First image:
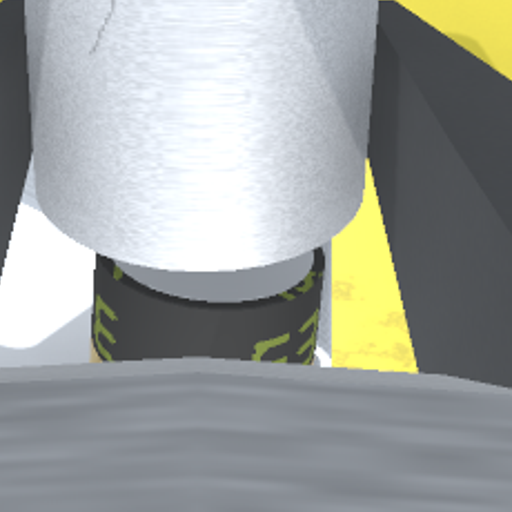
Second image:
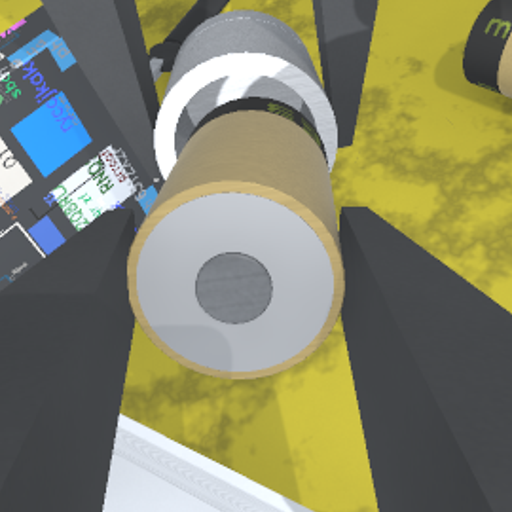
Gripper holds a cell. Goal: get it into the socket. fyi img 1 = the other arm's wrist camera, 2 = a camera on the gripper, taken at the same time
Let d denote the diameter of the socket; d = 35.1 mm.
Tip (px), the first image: (210, 242)
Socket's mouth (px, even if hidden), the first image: (199, 173)
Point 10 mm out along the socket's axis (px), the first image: (199, 236)
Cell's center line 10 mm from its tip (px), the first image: (205, 305)
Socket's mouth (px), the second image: (246, 143)
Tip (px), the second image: (255, 167)
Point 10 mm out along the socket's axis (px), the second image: (246, 158)
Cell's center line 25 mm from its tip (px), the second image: (248, 204)
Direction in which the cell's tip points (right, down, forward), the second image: [0.06, -0.34, 0.94]
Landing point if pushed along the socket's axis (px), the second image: (253, 149)
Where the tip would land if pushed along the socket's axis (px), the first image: (211, 167)

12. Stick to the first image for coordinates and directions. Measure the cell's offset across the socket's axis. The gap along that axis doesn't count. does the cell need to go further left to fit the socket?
yes

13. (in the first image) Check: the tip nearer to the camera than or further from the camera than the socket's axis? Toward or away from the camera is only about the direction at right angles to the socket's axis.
Further

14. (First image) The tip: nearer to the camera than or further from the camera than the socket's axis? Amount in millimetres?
1.7 mm further

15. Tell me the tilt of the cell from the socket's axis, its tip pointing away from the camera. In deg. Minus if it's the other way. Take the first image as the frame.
+6

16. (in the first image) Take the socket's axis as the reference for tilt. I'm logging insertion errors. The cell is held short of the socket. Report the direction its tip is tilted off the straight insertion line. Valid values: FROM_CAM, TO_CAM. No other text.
FROM_CAM

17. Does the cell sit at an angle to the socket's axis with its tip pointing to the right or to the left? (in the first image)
Right

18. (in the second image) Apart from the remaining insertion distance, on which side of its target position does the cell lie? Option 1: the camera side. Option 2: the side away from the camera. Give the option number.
2

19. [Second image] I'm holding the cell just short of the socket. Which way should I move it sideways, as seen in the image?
Left.

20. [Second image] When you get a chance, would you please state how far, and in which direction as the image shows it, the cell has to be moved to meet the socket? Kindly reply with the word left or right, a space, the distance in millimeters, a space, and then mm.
left 1.8 mm
